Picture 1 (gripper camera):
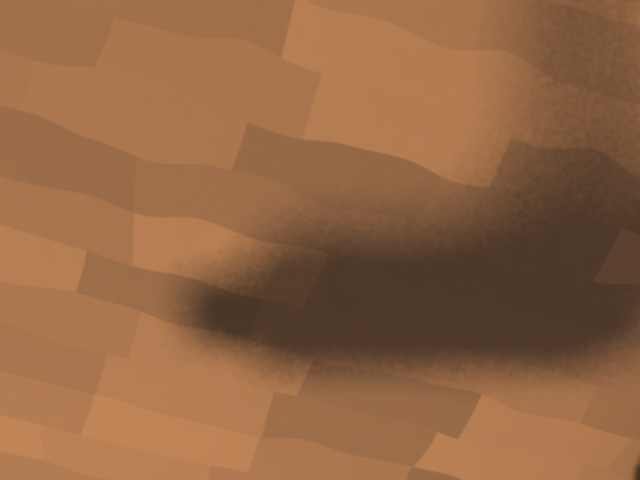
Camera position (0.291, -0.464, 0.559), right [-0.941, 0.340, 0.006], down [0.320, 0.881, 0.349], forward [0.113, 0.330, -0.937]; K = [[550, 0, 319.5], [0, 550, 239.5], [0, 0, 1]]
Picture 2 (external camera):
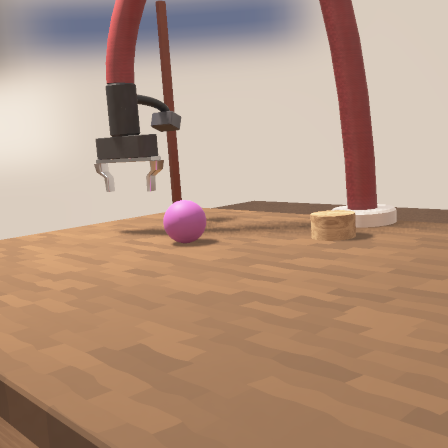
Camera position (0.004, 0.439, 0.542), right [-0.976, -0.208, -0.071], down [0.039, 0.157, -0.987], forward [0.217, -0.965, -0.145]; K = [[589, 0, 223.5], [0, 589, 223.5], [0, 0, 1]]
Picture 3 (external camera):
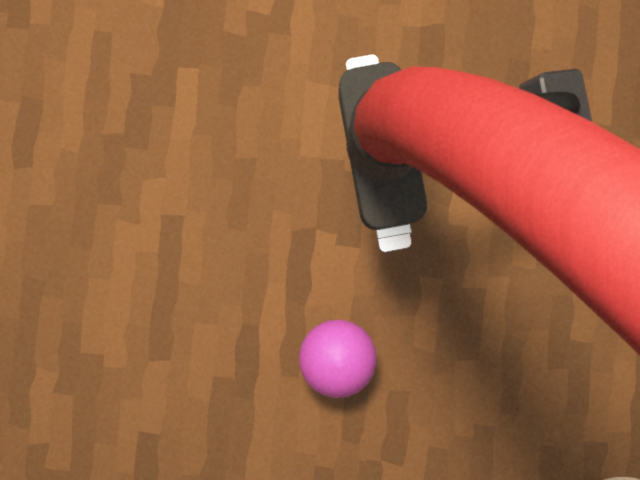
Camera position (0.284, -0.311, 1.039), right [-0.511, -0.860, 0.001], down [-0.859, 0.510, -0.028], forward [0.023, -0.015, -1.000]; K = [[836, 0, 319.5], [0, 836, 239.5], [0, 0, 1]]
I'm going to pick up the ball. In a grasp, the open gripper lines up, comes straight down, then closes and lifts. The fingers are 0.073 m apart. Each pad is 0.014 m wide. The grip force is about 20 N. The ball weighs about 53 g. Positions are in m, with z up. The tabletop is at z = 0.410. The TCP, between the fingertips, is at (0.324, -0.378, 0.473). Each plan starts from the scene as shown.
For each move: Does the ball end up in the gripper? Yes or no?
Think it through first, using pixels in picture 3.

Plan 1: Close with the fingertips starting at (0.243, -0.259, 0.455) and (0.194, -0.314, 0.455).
Open fingertips: (286, 352) and (389, 371)
Their height above the table: 0.045 m
Way in: clear.
The fingers overlap it by 0.010 m from their tips.
They meet a corner or a slope.
That's too steep for friction to hold.
Answer: No

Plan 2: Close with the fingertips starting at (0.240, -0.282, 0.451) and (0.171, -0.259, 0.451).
Open fingertips: (316, 337) and (337, 439)
Their height above the table: 0.041 m
Way in: a finger hits the ball at (324, 335).
Answer: No
